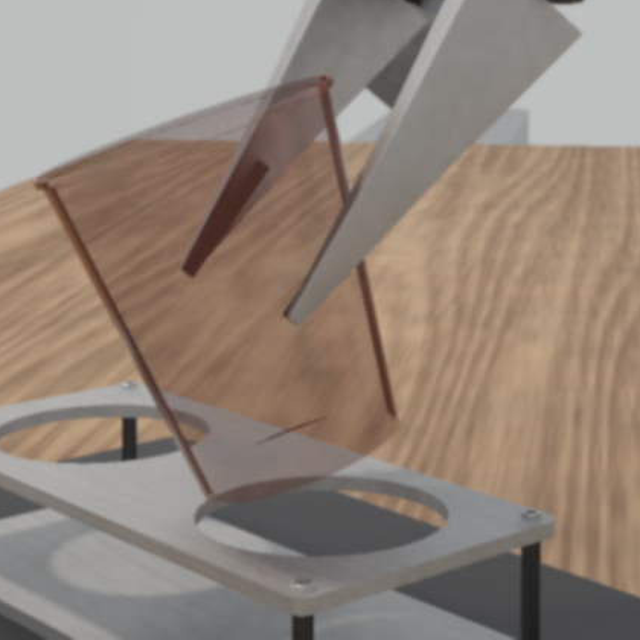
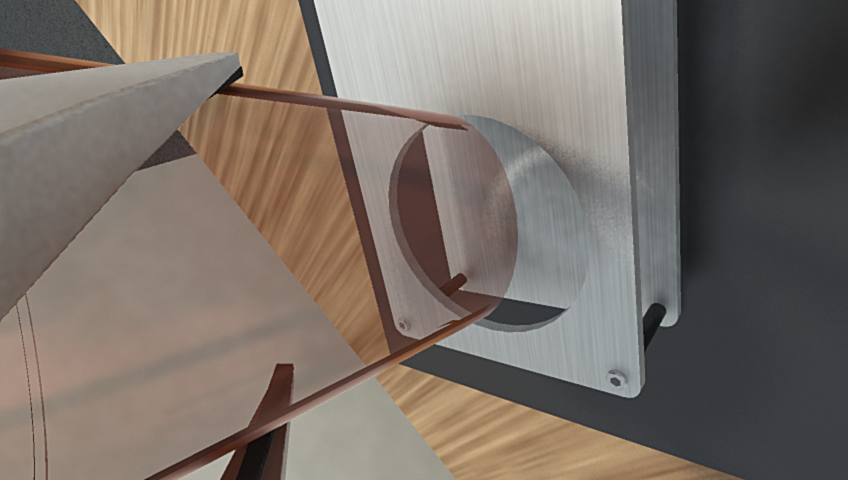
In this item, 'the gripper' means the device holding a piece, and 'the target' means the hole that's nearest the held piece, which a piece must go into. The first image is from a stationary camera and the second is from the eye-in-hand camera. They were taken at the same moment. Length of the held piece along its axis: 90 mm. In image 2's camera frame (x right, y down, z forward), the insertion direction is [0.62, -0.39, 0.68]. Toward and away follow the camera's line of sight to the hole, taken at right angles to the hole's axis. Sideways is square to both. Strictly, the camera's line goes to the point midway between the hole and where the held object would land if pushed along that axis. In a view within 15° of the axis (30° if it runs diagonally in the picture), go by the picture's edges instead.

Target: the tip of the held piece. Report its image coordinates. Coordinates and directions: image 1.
[301, 455]

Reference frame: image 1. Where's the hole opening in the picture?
[321, 513]

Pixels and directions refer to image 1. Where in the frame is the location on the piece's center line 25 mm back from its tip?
[268, 365]

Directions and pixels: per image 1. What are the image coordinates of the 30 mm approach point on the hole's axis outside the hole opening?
[321, 397]

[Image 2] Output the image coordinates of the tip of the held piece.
[441, 221]

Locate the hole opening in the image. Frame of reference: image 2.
[475, 231]

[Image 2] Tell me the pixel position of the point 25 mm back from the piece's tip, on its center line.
[354, 236]

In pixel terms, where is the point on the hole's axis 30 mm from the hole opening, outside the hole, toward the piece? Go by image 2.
[406, 278]

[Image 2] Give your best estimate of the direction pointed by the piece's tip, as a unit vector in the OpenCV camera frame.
[0.82, -0.16, 0.55]

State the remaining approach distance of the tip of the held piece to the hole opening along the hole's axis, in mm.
13.3 mm

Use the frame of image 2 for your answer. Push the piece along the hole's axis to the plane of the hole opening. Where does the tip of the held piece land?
[470, 203]

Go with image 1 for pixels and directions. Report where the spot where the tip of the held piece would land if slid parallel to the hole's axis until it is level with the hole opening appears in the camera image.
[301, 506]

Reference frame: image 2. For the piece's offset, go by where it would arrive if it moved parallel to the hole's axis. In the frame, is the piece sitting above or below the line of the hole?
Above

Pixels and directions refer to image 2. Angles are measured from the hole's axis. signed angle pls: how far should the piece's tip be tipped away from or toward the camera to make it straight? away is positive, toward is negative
+7°

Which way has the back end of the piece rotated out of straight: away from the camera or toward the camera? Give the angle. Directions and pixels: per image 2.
Away from the camera, 7°

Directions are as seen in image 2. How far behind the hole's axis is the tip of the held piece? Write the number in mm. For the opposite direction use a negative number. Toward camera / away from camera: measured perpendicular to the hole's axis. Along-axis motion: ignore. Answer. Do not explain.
-4.0

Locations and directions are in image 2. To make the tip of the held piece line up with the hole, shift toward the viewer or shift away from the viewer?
away

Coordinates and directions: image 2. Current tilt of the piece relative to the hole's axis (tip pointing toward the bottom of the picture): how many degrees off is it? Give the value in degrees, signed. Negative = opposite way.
18

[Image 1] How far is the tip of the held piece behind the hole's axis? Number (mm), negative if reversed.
6.3
